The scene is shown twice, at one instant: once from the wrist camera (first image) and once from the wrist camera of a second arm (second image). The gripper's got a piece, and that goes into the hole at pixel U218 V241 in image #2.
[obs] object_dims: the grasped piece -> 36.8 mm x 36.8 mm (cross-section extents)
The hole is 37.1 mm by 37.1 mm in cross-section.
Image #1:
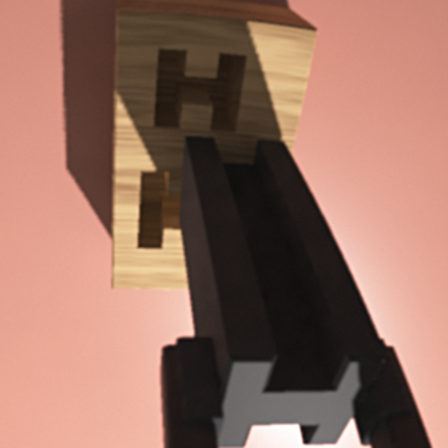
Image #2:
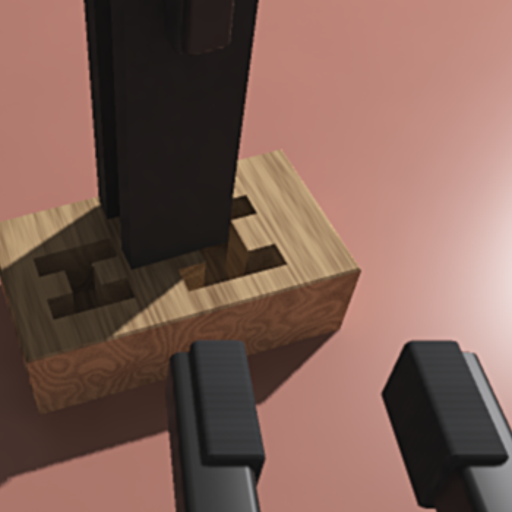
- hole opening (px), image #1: (185, 213)
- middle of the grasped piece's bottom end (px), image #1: (229, 179)
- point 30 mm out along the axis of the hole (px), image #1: (192, 260)
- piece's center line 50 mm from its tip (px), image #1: (254, 260)
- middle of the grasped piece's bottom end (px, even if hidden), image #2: (161, 223)
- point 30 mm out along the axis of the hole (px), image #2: (226, 178)
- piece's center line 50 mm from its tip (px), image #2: (163, 111)
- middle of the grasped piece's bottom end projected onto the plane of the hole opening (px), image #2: (161, 223)
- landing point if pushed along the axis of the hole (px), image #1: (229, 179)
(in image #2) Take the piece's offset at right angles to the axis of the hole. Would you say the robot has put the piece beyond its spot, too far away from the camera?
Yes
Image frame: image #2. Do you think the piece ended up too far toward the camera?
No
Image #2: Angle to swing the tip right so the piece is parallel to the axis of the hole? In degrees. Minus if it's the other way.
0
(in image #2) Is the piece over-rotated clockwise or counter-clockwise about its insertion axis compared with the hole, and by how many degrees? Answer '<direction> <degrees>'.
counter-clockwise 2
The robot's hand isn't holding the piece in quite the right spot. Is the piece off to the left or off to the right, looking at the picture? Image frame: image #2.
It's off to the left.
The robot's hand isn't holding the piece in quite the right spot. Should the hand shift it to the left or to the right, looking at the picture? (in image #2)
It should shift it to the right.
